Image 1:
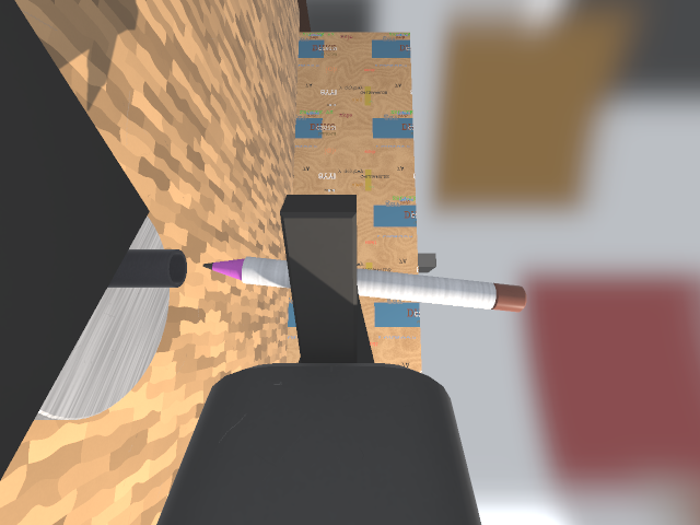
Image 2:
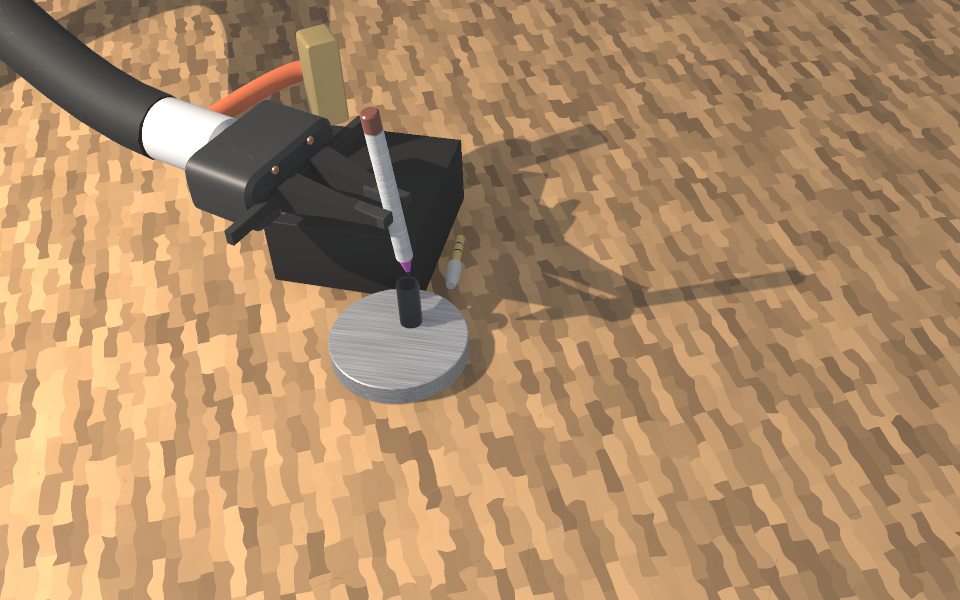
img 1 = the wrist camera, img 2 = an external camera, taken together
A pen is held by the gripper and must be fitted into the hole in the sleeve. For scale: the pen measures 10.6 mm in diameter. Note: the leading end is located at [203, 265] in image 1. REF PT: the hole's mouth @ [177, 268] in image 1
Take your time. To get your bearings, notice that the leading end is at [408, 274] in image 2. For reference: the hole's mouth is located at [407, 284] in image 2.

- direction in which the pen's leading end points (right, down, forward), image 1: [-0.99, -0.11, -0.03]
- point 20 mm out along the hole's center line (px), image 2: [404, 260]
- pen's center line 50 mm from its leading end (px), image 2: [394, 216]
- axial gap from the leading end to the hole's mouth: 9 mm
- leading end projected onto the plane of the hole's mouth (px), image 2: [410, 285]
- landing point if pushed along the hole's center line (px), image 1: [180, 265]

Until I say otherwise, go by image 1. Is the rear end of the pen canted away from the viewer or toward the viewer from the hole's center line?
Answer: away

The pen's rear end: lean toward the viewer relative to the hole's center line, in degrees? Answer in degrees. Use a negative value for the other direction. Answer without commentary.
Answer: -2

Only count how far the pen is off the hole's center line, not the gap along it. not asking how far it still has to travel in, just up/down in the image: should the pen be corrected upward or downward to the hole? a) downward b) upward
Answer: a

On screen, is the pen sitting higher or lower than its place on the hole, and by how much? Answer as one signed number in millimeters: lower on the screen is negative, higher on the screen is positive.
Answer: +1 mm

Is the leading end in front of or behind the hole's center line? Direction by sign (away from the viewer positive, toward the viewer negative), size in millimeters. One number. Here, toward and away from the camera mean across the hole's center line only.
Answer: 2

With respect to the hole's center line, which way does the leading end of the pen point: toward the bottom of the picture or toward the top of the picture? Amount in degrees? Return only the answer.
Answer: up, 6°
